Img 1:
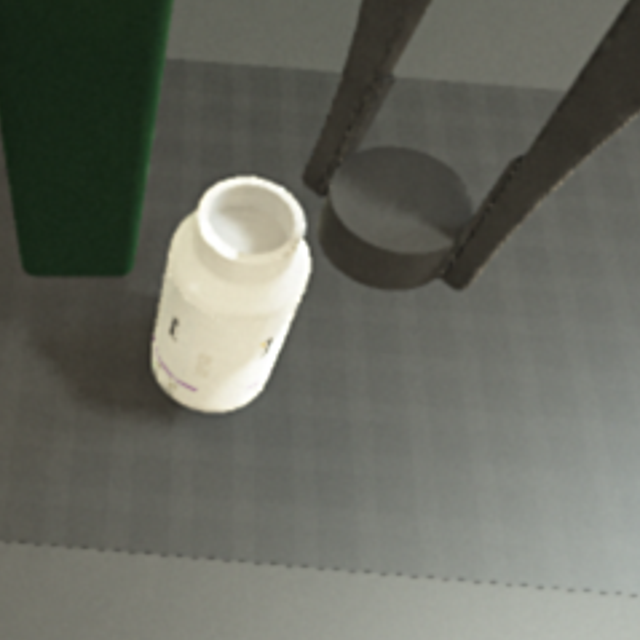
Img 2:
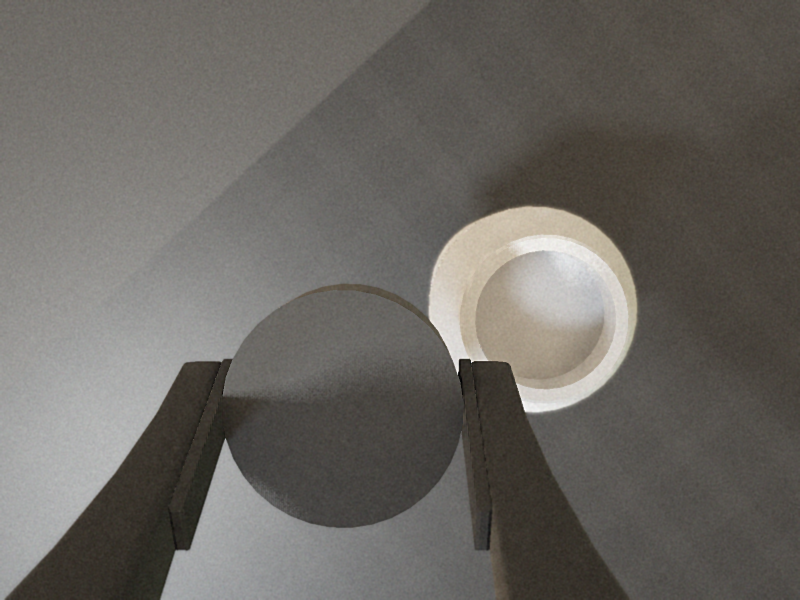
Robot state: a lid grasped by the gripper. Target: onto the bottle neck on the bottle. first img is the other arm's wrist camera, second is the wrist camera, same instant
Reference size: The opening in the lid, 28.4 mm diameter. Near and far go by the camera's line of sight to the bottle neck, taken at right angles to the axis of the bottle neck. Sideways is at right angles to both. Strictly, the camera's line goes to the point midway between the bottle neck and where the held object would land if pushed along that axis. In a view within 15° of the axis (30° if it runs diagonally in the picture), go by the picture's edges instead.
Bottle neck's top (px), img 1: [251, 218]
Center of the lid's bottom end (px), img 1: [383, 237]
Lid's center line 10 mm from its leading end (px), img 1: [395, 209]
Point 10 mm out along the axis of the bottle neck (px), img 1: [258, 193]
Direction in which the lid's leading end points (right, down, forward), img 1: [0.00, 0.52, 0.85]
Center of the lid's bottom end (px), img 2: [349, 389]
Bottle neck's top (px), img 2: [545, 320]
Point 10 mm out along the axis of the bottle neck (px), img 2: [554, 327]
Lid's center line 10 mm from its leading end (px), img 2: [344, 403]
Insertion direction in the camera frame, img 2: [0.05, -0.08, 1.00]
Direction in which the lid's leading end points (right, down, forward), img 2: [0.00, -0.08, 1.00]
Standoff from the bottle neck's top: 13.6 mm
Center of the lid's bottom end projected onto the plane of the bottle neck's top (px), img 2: [358, 373]
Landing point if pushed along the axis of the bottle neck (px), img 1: [367, 270]
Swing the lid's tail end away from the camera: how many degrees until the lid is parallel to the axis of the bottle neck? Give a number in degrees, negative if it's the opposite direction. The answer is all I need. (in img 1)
-1
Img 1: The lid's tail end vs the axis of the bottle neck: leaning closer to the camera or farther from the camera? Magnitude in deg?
1° farther
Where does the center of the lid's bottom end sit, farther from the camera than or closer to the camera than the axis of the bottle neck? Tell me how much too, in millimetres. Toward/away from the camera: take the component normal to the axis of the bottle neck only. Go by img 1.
3.2 mm closer
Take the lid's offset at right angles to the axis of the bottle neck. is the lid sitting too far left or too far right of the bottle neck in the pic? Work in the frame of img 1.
too far right
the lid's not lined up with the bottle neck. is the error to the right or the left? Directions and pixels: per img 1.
to the right
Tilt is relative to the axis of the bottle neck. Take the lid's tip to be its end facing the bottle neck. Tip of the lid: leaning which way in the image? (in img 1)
Right
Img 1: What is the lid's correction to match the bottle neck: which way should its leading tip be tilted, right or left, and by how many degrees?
Left, 2 degrees
